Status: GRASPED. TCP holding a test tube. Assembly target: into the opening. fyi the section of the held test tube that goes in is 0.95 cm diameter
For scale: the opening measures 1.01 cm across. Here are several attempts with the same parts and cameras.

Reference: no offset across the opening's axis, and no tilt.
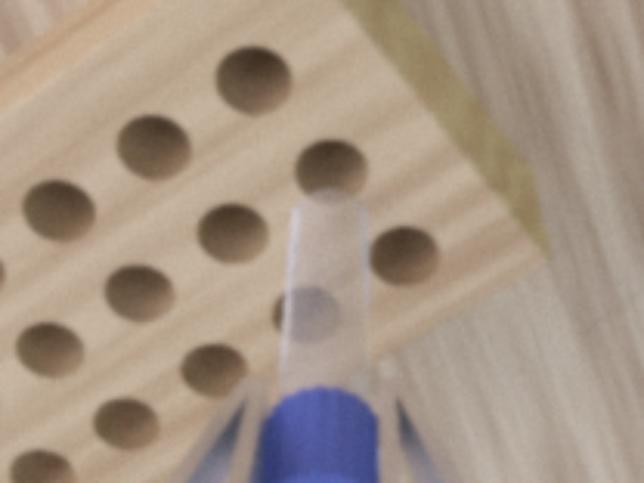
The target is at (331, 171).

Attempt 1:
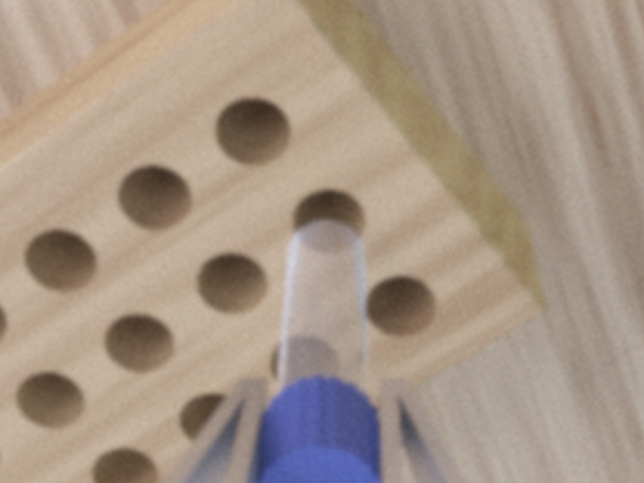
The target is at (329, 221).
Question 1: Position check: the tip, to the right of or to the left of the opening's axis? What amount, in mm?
left, 0.2 mm
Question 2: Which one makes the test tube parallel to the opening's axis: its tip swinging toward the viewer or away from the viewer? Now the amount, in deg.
toward, 4.8 degrees
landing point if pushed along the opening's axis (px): (328, 206)
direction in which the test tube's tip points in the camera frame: [0.00, -0.36, 0.93]

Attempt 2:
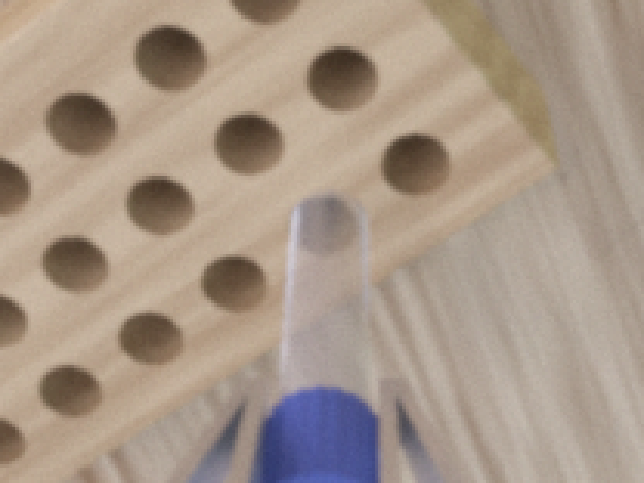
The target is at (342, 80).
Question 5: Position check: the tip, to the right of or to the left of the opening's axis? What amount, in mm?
left, 0.2 mm
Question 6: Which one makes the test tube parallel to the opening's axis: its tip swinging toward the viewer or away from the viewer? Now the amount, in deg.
away, 0.8 degrees
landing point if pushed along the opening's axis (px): (336, 134)
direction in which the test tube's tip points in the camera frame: [0.01, -0.48, 0.88]

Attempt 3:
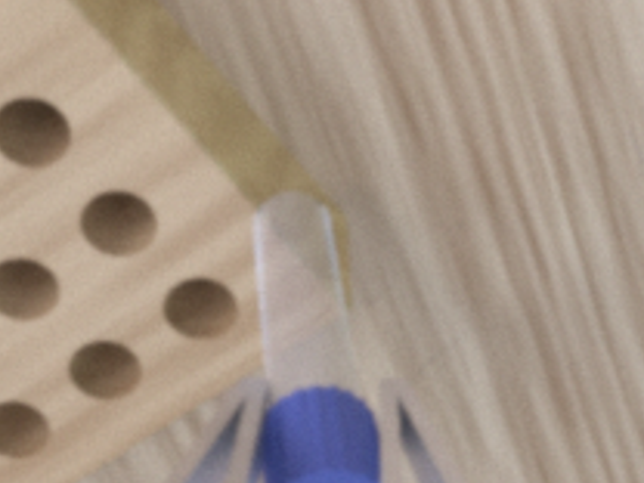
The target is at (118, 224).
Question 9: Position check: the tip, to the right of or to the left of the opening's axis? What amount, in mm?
right, 21.7 mm
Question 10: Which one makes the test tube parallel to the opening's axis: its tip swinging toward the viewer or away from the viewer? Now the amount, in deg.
away, 0.1 degrees
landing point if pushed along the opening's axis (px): (291, 200)
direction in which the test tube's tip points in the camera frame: [-0.10, -0.47, 0.88]
